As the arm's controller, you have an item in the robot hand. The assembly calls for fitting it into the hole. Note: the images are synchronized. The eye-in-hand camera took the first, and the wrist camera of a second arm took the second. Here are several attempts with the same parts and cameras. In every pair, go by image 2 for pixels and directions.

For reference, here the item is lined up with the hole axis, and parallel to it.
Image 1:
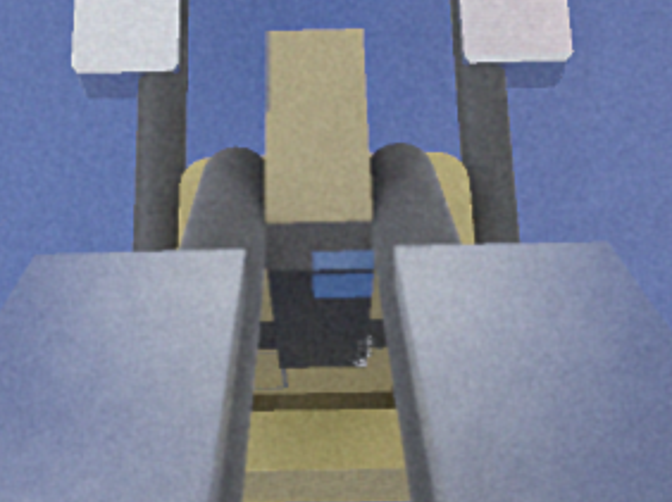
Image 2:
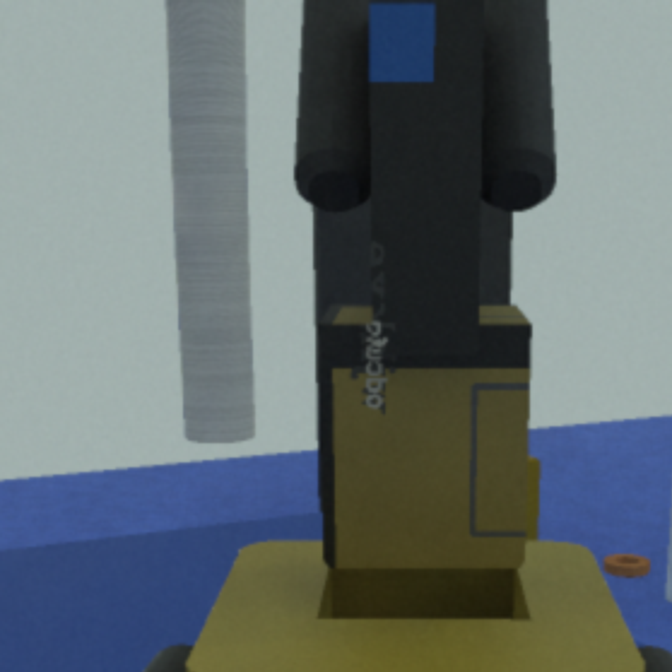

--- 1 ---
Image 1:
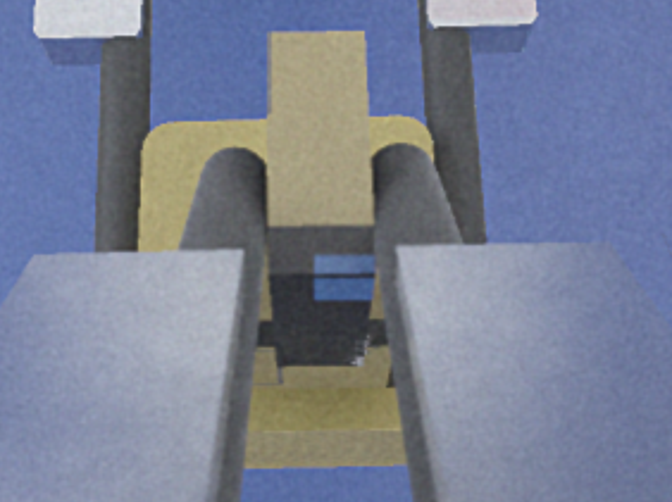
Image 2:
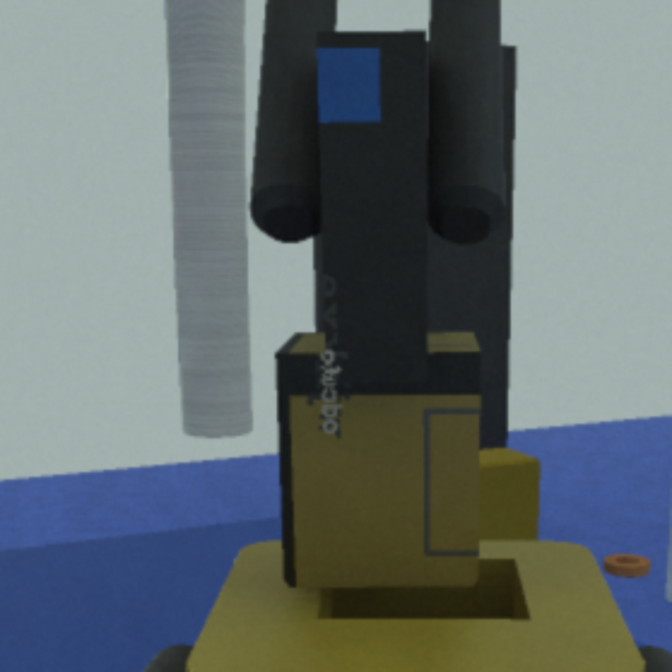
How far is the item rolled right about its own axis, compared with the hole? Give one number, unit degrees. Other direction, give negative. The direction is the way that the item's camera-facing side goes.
0
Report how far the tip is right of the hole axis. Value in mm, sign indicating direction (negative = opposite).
-5.0
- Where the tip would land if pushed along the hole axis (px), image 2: (384, 576)

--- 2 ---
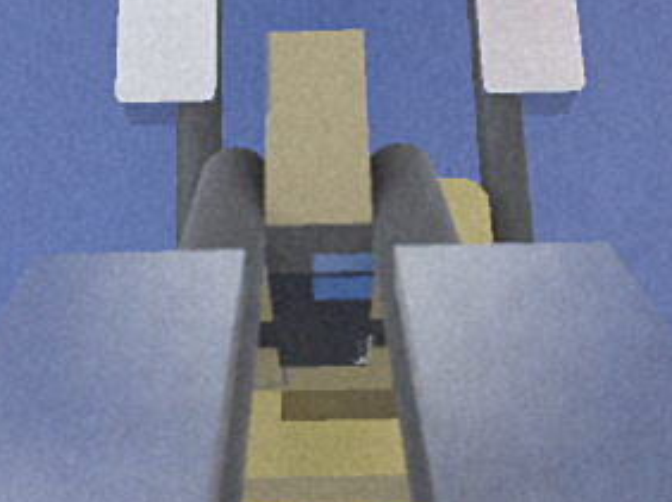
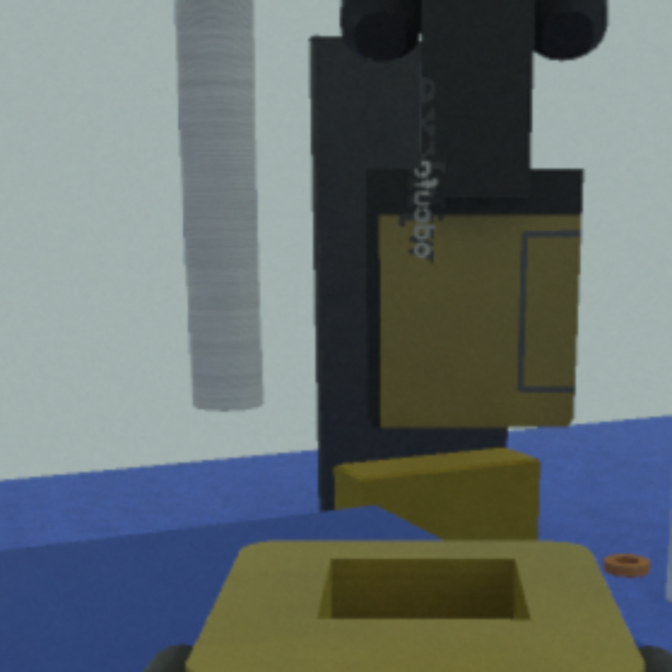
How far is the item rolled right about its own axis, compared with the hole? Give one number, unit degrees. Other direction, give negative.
0
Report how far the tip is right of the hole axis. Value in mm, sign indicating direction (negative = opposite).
+5.2
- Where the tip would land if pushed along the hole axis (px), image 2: (464, 582)
